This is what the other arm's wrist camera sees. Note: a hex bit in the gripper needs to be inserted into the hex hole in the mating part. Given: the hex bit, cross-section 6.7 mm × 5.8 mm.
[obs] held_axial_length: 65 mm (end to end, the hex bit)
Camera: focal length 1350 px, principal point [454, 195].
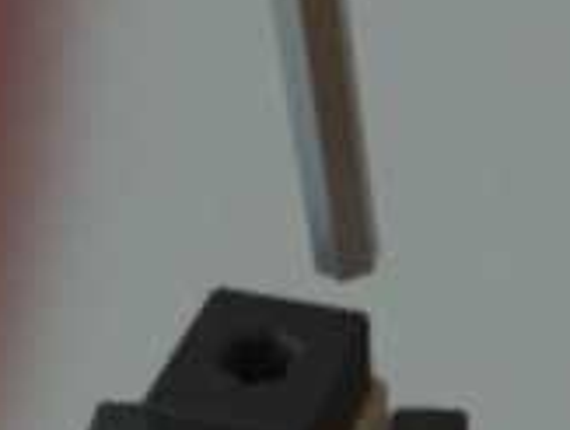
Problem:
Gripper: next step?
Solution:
Swing the hex bit's back end 4.0° right, pivoting on its tip. Turn it 7.3° clockwise, as seen from its back end. Shift the hex bit 9.0 mm left and 8.5 mm towards the camera. Then slide it straight in.
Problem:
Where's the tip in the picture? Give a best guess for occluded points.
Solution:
[347, 264]
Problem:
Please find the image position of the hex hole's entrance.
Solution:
[259, 355]
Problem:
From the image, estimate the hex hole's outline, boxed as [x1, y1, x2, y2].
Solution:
[223, 331, 295, 379]
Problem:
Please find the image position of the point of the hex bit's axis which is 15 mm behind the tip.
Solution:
[328, 134]
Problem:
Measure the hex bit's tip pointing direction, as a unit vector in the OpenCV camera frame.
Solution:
[0.07, 0.82, 0.57]
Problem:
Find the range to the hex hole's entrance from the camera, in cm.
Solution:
12.8 cm
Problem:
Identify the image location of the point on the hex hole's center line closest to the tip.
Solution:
[256, 330]
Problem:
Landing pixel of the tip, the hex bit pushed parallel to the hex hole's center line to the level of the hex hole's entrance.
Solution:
[349, 289]
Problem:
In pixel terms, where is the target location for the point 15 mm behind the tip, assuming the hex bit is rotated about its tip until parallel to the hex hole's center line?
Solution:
[340, 136]
